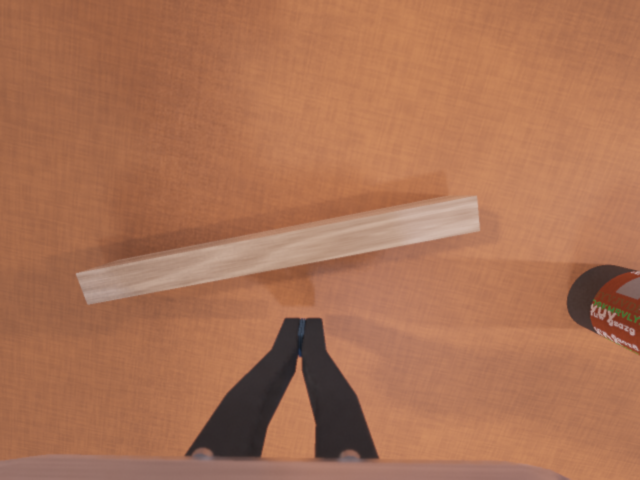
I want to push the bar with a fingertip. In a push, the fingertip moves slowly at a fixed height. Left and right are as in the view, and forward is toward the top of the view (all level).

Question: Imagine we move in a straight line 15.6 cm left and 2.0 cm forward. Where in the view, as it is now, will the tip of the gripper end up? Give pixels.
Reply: (32, 294)

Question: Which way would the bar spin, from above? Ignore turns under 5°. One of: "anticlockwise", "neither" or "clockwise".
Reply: neither

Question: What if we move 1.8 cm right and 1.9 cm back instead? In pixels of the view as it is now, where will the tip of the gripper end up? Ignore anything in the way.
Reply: (334, 357)

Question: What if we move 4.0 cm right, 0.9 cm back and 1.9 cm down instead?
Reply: (366, 326)

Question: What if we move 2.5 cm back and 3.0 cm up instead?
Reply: (299, 408)
